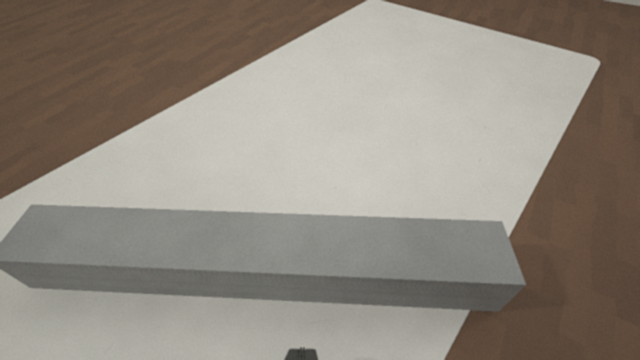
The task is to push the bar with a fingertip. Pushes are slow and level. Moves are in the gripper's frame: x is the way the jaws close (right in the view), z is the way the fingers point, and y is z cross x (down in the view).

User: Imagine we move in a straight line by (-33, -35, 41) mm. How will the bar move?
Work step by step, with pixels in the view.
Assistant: The push goes from (302, 354) to (232, 215).
In the view, it goes mostly up.
The center of mass is at (256, 255). Projected to the push's height, it's at (253, 248).
The push's line passes through the center of mass.
Pushing up, through the center of mass, slides it with almost no turn.
Answer: It slides along with almost no turn.
